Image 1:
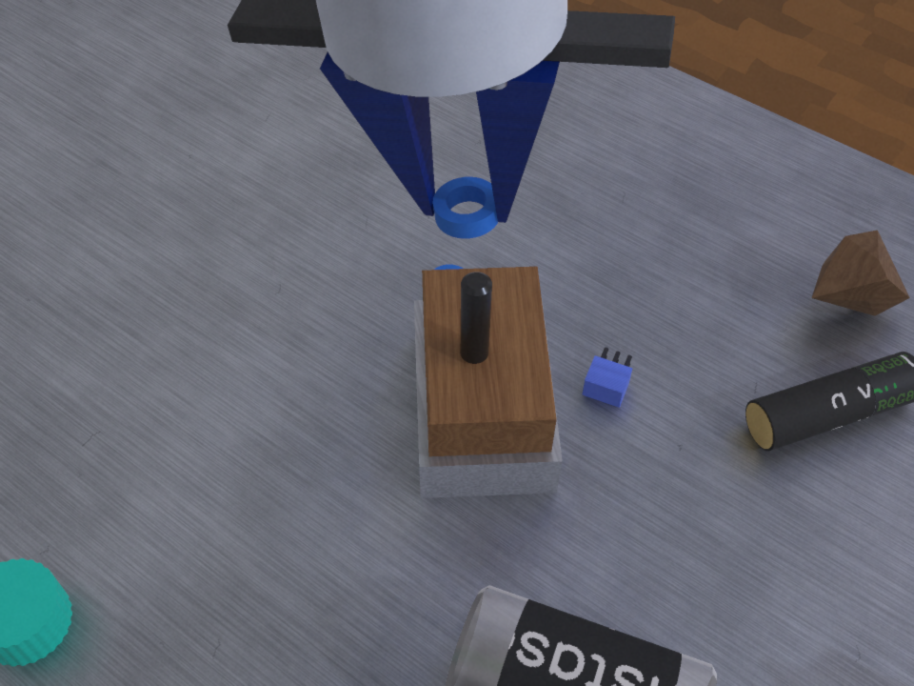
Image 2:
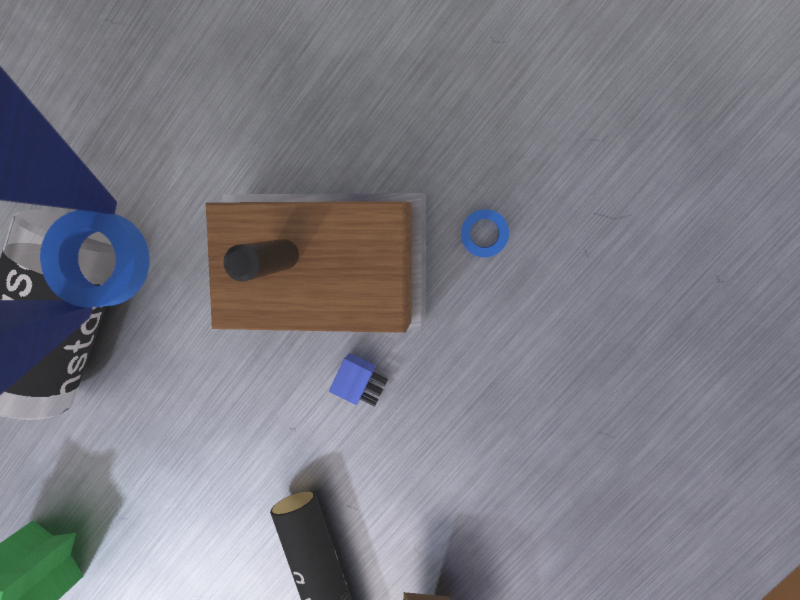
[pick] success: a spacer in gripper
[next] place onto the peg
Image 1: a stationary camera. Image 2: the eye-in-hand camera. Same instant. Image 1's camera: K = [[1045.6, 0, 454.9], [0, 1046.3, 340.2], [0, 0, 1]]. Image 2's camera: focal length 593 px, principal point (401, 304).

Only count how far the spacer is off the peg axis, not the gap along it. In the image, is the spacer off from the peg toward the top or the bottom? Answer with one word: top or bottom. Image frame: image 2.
top
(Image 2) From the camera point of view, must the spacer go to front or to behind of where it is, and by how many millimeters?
To front, 11 mm
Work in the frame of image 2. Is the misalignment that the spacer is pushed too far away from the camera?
Yes
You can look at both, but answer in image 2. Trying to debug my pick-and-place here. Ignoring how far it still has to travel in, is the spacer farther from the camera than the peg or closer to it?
Farther
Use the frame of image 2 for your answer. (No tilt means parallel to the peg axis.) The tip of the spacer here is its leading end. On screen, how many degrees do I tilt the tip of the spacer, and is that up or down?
5°, up
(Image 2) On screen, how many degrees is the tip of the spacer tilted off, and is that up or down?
5°, down
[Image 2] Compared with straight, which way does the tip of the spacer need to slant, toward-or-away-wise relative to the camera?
Toward the camera
